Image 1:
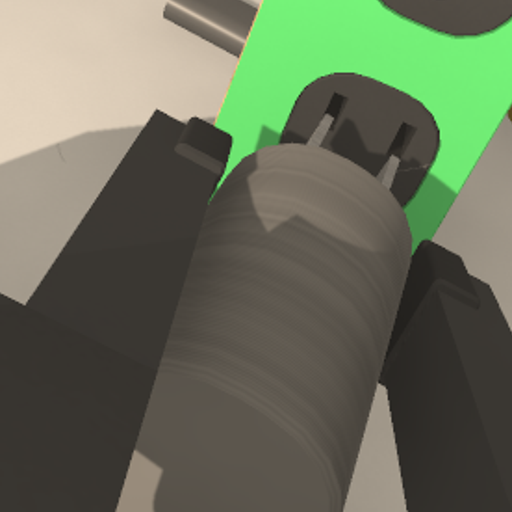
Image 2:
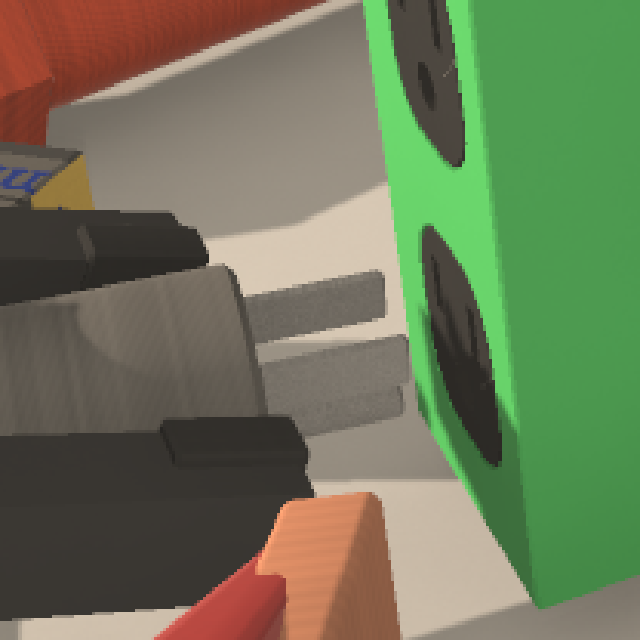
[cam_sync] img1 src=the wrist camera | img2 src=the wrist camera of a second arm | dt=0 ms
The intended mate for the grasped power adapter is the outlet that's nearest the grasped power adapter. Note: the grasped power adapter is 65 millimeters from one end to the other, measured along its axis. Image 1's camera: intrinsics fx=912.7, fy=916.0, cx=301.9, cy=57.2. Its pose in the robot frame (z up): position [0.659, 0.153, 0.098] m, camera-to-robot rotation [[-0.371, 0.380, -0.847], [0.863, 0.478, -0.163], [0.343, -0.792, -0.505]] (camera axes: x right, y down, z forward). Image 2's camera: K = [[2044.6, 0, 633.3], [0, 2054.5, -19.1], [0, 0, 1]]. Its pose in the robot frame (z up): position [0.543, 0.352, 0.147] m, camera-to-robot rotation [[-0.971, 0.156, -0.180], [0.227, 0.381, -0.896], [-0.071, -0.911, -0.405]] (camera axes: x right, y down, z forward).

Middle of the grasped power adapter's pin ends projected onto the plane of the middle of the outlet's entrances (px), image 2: [455, 341]
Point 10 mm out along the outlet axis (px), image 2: [380, 369]
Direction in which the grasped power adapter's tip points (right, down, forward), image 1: [0.27, -0.39, 0.88]
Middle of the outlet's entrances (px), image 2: [459, 345]
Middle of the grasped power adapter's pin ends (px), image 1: [339, 170]
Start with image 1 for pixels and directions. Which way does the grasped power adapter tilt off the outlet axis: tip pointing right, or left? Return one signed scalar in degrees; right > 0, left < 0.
5
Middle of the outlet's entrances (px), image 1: [356, 149]
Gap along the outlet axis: 7.2 mm
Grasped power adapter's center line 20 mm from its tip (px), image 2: [232, 394]
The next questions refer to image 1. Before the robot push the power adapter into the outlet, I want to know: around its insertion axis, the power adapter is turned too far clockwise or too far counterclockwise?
Too far clockwise
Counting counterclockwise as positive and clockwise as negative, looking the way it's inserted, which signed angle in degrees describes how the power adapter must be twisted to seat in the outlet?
7°
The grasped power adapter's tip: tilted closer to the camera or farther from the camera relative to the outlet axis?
Farther
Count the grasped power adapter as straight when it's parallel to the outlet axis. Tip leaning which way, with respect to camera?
Away from the camera.
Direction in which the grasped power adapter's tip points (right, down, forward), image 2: [0.95, -0.15, 0.29]
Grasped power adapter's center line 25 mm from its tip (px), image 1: [299, 257]
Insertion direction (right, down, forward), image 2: [0.91, -0.22, 0.34]
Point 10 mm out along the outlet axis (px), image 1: [347, 182]
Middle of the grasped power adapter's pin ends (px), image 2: [398, 358]
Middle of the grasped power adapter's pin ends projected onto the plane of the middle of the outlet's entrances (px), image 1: [346, 146]
